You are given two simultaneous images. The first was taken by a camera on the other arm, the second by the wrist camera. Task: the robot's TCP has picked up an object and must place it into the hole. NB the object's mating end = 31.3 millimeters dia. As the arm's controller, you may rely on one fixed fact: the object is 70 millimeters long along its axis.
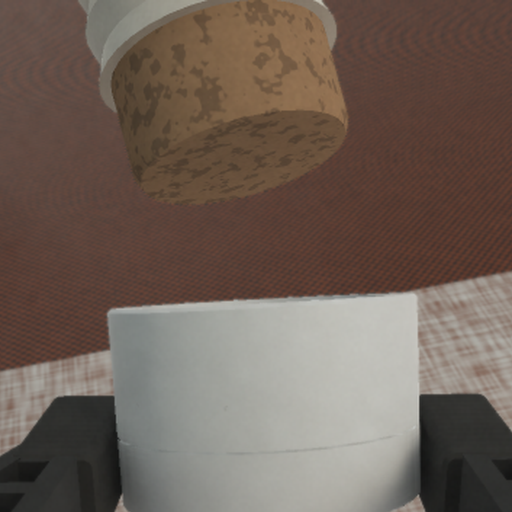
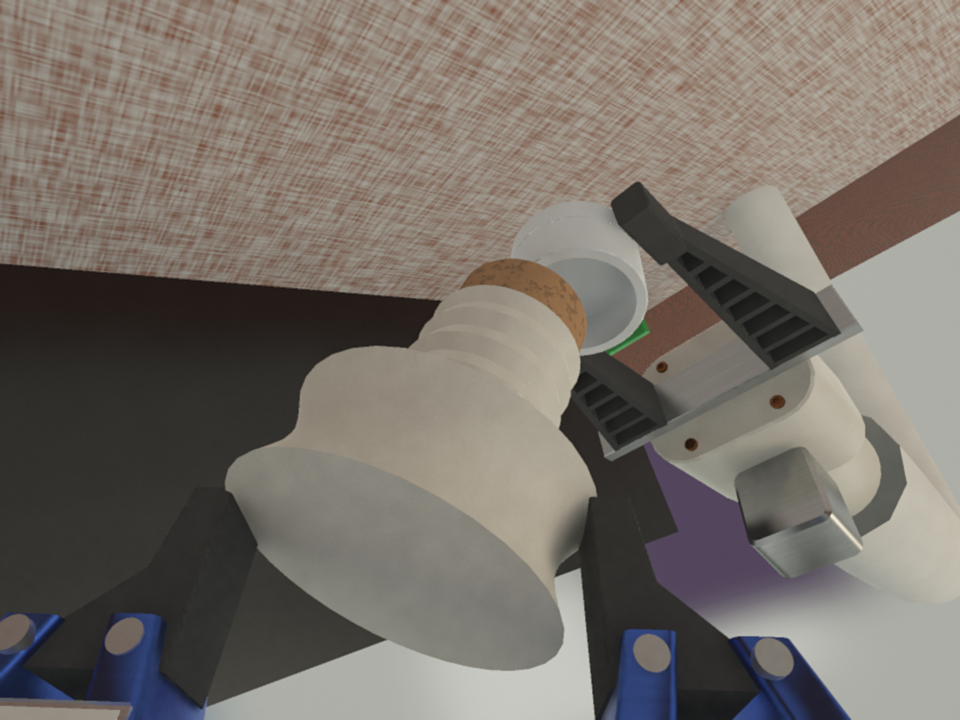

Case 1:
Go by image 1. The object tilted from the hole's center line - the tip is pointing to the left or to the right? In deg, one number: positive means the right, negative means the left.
+11.5
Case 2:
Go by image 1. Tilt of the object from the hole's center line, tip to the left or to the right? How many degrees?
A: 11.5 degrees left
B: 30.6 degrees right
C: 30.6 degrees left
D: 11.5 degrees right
D
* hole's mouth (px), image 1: (261, 301)
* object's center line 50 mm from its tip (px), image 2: (436, 476)
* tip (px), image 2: (523, 312)
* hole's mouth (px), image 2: (577, 306)
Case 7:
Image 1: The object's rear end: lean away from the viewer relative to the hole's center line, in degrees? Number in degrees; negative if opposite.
+12.5
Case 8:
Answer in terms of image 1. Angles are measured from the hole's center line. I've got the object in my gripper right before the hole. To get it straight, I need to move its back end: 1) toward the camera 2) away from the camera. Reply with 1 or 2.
1
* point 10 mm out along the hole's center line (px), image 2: (578, 330)
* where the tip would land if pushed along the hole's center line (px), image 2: (524, 266)
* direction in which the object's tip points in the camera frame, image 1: [0.25, 0.97, -0.04]
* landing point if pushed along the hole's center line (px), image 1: (251, 299)
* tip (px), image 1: (243, 161)
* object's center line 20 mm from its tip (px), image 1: (208, 27)
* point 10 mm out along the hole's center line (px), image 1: (257, 217)
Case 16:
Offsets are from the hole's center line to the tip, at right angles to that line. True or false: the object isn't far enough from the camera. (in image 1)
False
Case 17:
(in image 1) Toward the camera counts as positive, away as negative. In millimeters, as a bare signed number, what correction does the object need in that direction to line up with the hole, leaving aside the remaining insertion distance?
19.5
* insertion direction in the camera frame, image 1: [0.05, 0.98, 0.17]
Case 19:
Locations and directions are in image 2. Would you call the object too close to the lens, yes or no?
Yes
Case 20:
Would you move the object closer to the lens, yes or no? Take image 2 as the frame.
No
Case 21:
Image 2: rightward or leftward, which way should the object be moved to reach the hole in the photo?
rightward
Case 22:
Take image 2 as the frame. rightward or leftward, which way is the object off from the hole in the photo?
leftward
